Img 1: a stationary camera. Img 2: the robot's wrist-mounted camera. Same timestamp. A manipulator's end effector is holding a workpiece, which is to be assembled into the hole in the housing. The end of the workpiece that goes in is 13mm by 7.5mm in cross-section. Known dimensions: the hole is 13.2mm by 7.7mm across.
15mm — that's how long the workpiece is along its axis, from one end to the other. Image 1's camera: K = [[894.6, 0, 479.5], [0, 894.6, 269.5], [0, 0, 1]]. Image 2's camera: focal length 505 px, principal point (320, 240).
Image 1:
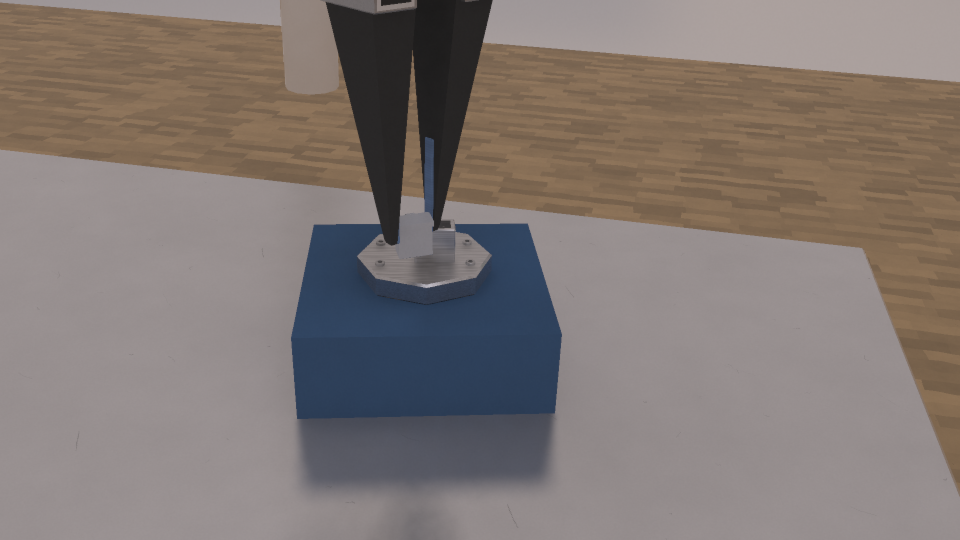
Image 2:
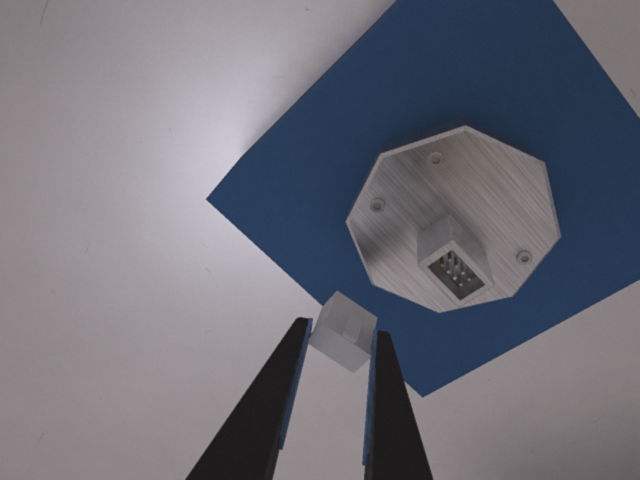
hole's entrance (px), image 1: (434, 224)
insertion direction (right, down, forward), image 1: [-0.03, 0.89, 0.46]
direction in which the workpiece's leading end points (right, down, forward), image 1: [-0.01, 0.84, 0.54]
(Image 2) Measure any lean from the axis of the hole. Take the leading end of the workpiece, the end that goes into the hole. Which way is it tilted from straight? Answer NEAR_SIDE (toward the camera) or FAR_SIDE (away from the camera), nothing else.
NEAR_SIDE
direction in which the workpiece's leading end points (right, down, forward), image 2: [0.23, -0.51, 0.83]
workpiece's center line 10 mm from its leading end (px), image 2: (342, 336)
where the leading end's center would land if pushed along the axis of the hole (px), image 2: (349, 309)
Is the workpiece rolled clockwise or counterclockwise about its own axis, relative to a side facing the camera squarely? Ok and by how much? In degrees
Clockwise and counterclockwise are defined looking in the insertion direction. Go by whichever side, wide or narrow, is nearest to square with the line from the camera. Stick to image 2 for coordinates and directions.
clockwise, 21.7 degrees
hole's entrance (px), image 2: (456, 275)
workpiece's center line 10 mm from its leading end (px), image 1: (413, 229)
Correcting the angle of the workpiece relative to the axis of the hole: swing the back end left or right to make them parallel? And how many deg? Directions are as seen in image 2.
right, 5.1 degrees
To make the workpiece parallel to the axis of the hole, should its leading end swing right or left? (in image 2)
left
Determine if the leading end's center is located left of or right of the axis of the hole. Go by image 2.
left
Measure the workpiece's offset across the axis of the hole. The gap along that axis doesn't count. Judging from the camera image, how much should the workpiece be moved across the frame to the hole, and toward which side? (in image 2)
27 mm toward the right
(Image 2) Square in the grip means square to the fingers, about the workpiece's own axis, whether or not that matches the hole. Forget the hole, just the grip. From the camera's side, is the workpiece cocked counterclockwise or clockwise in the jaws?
clockwise
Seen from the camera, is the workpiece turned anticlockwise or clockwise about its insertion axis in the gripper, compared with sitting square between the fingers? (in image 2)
Clockwise
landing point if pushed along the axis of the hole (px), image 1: (414, 254)
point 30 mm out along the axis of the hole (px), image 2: (469, 358)
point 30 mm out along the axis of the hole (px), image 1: (435, 155)
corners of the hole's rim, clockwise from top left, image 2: (426, 266), (452, 249), (485, 284), (460, 300)
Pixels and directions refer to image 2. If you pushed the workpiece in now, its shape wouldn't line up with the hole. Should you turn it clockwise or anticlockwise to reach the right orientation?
Turn it clockwise.
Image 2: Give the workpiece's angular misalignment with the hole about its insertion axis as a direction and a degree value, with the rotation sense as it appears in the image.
anticlockwise 12.1 deg
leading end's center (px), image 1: (414, 252)
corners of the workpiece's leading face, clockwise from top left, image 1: (395, 250), (428, 245), (432, 254), (399, 259)
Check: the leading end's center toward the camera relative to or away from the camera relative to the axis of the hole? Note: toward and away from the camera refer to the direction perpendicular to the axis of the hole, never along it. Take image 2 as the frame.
away
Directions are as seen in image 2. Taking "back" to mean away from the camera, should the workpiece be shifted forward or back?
forward
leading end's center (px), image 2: (349, 311)
